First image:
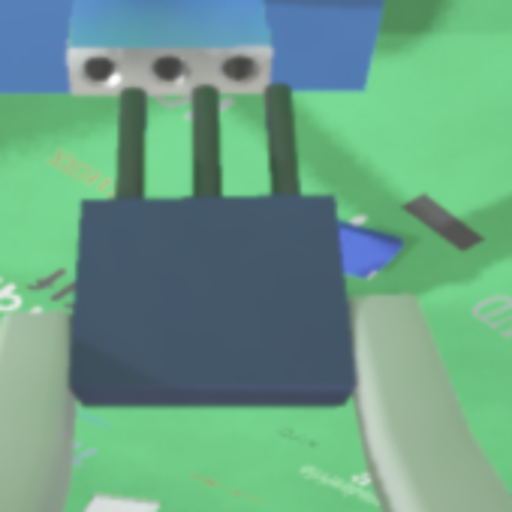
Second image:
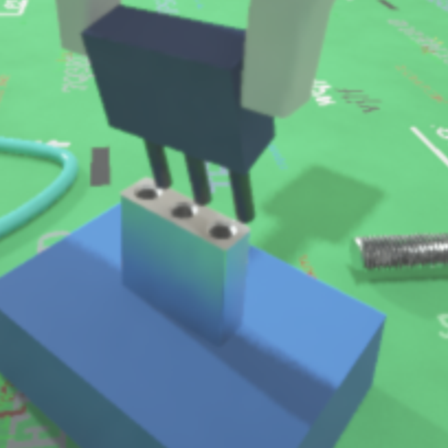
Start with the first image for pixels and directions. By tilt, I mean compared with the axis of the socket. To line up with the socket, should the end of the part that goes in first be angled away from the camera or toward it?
away
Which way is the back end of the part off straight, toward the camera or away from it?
Away from the camera, by 15.9°.
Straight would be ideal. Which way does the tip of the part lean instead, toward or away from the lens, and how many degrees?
Toward the lens, 15.9°
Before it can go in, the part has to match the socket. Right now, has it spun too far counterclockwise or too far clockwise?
counterclockwise
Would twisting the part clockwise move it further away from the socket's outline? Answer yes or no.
No
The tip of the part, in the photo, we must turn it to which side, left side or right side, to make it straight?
left
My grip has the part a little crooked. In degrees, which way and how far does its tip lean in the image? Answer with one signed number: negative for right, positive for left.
-1.8°
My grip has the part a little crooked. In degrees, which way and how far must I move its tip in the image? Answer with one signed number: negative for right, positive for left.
1.8°
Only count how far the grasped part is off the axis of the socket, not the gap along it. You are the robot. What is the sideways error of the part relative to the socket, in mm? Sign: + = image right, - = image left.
+5.8 mm
